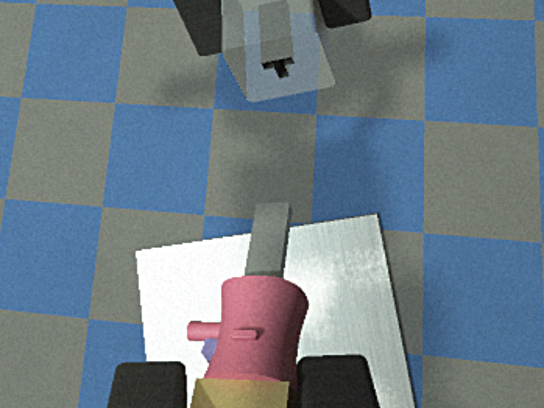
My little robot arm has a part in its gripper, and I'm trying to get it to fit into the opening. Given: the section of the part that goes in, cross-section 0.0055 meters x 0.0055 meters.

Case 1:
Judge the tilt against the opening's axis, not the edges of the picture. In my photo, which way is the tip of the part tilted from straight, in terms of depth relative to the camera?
Away from the camera

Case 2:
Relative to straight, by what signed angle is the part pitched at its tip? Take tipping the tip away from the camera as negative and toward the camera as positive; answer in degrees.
-9°

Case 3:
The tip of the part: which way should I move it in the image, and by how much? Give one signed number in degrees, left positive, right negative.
11°

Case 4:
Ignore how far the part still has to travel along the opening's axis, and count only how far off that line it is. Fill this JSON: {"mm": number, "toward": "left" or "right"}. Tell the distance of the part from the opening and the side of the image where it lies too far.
{"mm": 2.3, "toward": "left"}

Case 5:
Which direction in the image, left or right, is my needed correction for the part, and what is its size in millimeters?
Right, 2.3 mm

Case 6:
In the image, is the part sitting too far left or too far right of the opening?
Left
